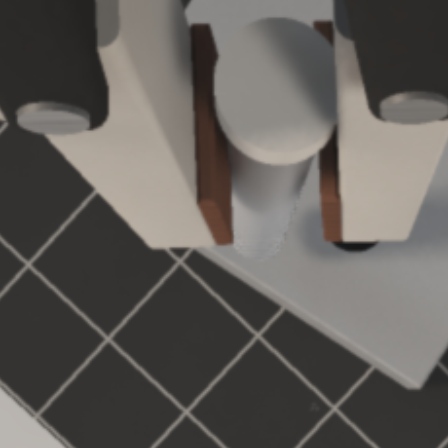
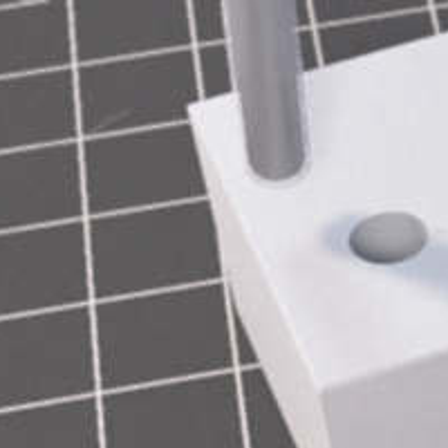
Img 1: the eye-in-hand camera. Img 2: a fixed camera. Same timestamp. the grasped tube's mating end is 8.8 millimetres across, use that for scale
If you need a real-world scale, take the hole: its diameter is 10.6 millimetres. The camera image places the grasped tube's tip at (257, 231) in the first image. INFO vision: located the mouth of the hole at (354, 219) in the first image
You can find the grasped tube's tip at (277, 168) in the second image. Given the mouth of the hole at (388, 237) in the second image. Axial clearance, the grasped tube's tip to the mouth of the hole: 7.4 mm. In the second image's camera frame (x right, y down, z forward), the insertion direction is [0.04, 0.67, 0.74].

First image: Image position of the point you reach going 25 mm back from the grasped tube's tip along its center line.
(261, 205)
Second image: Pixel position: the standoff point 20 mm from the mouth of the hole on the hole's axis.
(367, 115)
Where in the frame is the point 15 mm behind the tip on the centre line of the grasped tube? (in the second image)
(267, 78)
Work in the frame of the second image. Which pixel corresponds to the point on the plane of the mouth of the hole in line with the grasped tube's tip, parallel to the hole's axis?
(287, 211)
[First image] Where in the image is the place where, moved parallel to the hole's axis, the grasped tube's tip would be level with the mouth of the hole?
(261, 238)
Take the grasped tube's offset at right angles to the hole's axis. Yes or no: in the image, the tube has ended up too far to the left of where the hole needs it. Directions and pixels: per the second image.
Yes
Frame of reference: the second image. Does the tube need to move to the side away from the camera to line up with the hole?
No
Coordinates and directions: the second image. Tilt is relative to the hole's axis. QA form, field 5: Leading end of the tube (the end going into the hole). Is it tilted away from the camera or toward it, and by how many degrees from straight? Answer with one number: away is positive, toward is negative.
4°
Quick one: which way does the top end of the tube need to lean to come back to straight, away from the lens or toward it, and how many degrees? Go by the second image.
Away from the lens, 4°
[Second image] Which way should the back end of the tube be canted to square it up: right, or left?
It should be canted left.
